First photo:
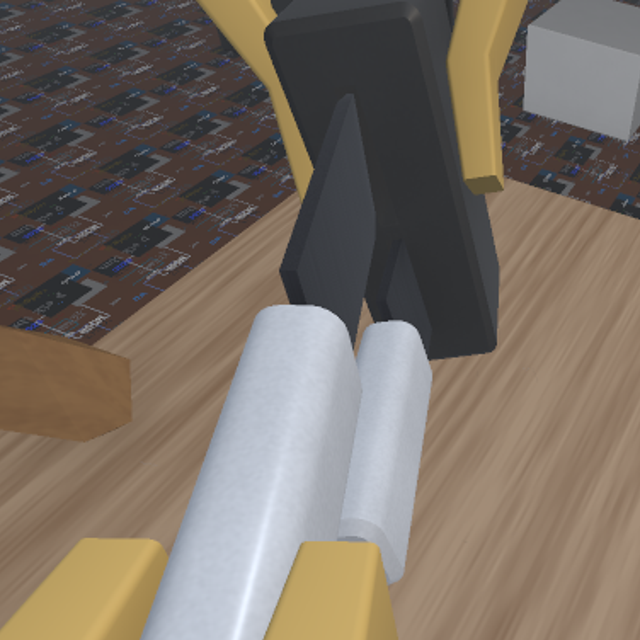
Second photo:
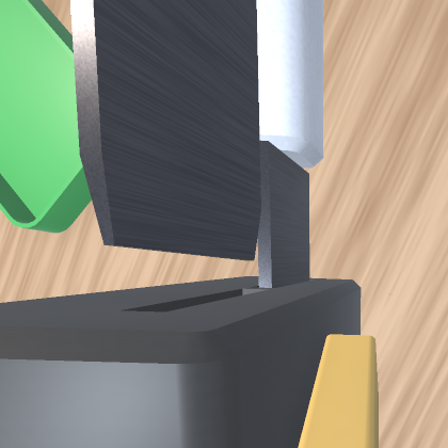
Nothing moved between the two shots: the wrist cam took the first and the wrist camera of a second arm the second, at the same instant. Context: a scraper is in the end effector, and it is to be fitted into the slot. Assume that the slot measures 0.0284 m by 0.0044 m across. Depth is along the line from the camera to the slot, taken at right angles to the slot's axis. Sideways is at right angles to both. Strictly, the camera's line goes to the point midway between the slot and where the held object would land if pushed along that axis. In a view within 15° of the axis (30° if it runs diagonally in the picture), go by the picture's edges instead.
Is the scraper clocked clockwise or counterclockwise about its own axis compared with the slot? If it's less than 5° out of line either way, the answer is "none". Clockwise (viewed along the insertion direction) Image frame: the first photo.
clockwise

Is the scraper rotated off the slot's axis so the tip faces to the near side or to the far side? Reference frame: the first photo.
near side

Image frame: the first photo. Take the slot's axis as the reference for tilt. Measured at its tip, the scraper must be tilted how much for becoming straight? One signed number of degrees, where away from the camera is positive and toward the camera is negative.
+2°

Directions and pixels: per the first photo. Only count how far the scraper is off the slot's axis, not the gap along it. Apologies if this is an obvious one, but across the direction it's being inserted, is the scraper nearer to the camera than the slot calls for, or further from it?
nearer

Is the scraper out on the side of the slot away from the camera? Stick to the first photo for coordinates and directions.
No

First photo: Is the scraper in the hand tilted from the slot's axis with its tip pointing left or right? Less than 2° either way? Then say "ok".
left

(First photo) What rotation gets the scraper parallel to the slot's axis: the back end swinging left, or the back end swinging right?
left

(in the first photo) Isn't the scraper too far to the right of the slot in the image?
No

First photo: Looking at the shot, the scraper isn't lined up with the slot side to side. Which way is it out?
Left
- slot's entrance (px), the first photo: (368, 161)
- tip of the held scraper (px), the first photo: (362, 157)
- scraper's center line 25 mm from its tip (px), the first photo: (346, 220)
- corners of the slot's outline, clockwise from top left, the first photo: (333, 88), (355, 84), (399, 225), (380, 227)
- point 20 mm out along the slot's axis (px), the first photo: (352, 201)
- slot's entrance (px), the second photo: (213, 297)
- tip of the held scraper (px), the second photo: (196, 254)
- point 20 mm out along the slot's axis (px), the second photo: (206, 140)
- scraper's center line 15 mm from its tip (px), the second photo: (192, 130)
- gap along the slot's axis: 5.6 mm
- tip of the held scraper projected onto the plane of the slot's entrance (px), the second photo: (198, 299)
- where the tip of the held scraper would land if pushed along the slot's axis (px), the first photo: (366, 147)
